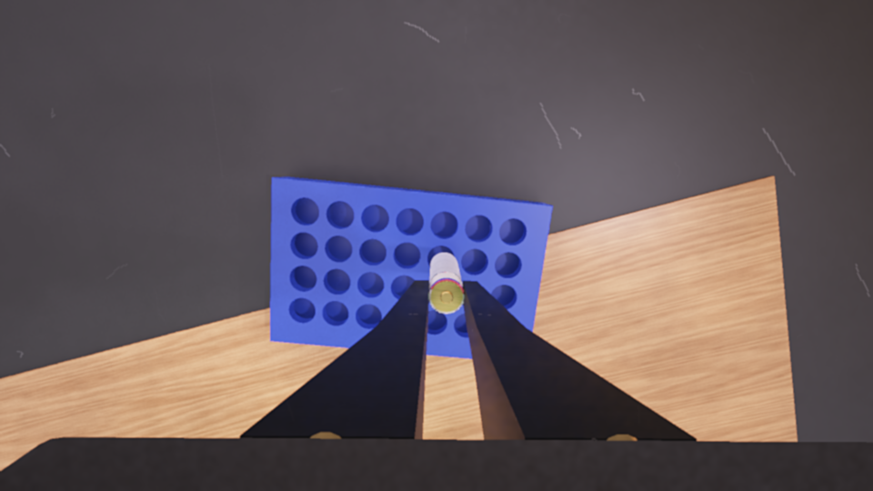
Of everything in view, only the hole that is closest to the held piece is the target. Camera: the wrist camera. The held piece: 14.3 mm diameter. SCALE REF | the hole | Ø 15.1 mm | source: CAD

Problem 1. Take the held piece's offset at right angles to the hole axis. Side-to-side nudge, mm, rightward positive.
-1.6 mm

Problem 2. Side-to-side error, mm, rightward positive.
1.6 mm

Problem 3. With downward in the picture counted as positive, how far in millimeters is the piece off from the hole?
+1.4 mm
